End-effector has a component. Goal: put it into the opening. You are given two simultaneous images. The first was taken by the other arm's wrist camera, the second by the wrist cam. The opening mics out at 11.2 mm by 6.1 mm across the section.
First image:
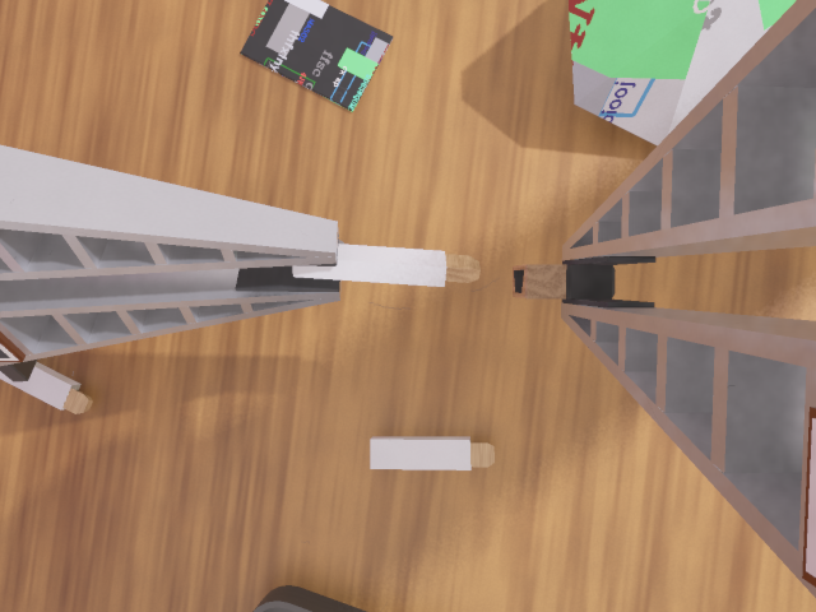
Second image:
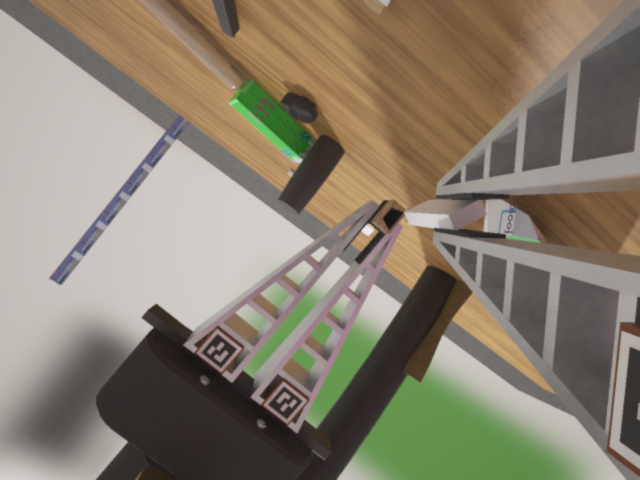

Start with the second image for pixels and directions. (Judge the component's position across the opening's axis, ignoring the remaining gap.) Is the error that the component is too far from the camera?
Yes

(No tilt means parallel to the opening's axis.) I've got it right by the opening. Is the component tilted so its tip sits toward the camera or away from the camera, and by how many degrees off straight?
Tip toward the camera, 4.3°

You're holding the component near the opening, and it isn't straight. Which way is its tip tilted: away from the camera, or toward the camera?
toward

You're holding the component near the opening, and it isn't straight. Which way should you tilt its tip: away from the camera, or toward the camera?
away

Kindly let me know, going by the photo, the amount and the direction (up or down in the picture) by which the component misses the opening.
Up, 3 mm

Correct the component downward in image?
Yes

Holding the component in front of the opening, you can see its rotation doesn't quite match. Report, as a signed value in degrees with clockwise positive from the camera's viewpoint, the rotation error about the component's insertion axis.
+24.2 degrees

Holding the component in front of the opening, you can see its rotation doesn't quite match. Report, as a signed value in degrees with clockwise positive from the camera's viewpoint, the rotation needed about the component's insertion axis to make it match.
-24.2 degrees

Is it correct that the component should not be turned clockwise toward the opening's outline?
Yes
